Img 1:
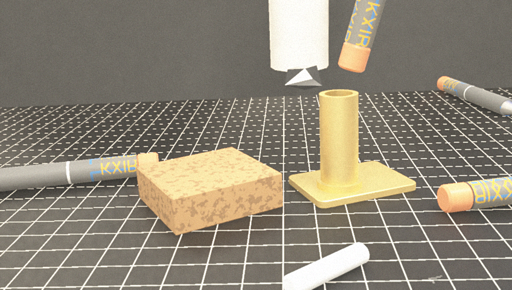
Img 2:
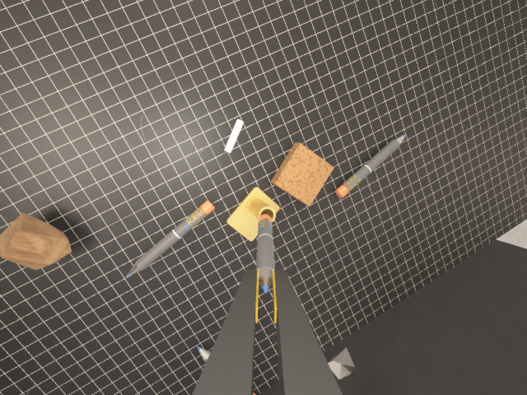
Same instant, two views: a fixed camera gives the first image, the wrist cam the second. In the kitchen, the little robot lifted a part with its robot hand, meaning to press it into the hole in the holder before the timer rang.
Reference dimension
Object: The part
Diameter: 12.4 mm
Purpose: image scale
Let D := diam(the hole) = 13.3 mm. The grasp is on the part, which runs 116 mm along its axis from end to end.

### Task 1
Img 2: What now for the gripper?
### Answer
Tilt the part's rear end 15 degrees right and 6 degrees up in the image, pivoting on its leading end. Shift the part 5.3 mm right and 1.4 mm up in the image. Then guide it straight in.
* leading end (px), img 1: [350, 69]
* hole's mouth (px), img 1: [338, 93]
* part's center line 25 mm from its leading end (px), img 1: [366, 14]
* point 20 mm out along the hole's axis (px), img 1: [338, 50]
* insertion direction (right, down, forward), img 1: [0.05, 0.96, 0.29]
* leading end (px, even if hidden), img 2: [265, 220]
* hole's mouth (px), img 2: [267, 215]
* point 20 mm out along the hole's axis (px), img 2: [273, 220]
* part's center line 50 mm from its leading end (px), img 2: [265, 242]
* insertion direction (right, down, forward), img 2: [-0.27, -0.17, 0.95]
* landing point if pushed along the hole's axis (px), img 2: [261, 217]
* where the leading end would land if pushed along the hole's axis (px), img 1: [350, 93]
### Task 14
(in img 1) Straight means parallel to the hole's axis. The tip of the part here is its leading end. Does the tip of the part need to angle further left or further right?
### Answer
Further right
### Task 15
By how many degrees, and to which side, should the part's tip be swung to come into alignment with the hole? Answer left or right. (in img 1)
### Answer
16 degrees, right
